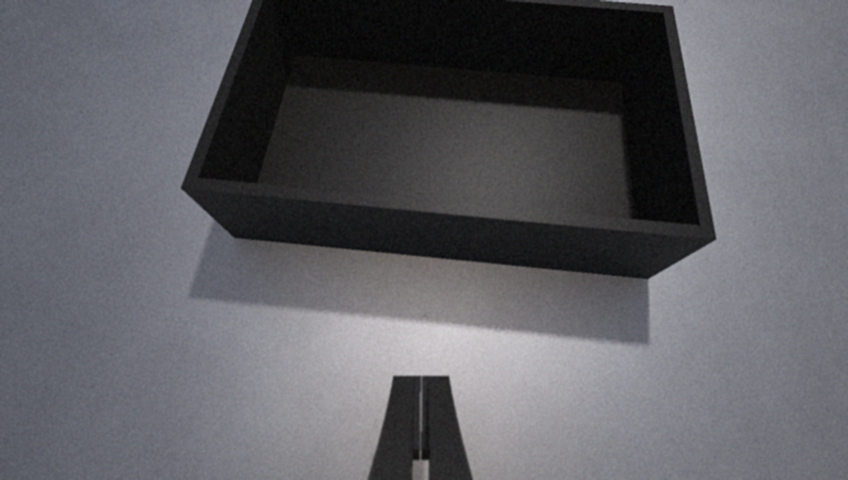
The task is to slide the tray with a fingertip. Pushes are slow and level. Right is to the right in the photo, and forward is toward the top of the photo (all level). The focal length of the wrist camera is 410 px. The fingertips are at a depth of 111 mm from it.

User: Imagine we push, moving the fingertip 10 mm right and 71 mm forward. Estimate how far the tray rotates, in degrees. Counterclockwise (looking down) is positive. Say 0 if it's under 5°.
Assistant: 0

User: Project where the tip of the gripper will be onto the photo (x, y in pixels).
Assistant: (450, 158)

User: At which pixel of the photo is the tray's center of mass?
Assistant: (449, 133)

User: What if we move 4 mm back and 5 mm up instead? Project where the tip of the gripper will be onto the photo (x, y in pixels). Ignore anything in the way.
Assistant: (421, 394)

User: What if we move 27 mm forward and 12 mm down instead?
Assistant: (421, 296)

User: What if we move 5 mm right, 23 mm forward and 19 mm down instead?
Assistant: (436, 310)

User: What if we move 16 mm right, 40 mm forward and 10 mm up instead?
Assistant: (476, 231)
